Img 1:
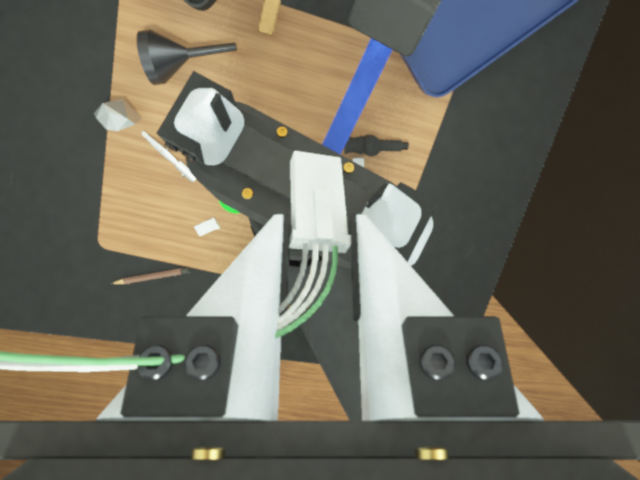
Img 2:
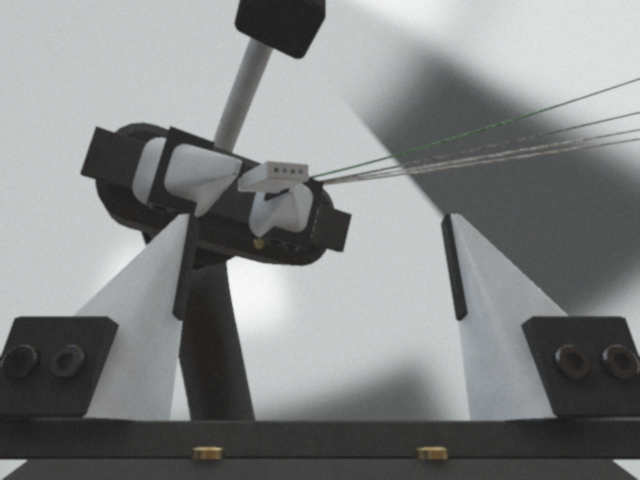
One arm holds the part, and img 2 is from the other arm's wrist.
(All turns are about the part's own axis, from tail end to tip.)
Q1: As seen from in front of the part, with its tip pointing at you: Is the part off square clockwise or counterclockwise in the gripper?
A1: counterclockwise
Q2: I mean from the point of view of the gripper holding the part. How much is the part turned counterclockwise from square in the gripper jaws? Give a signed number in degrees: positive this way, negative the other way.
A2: -16
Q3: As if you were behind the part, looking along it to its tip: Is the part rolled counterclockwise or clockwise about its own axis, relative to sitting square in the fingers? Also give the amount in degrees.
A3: clockwise, 16 degrees
